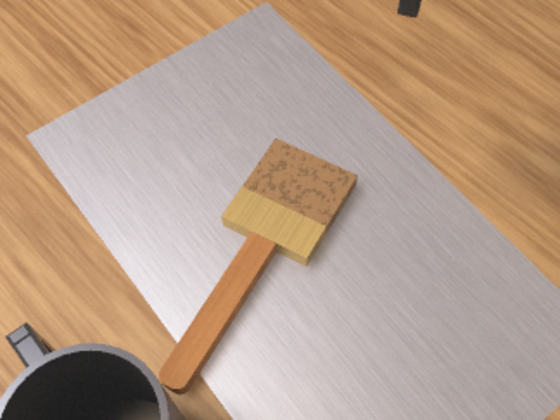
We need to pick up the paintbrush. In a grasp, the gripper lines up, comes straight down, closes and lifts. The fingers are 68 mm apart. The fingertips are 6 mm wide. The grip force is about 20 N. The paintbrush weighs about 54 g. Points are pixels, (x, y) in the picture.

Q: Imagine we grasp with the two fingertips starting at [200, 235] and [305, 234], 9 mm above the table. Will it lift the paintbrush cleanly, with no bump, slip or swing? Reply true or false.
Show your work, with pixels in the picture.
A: Way in: a finger hits the paintbrush at [319, 227].
Answer: false
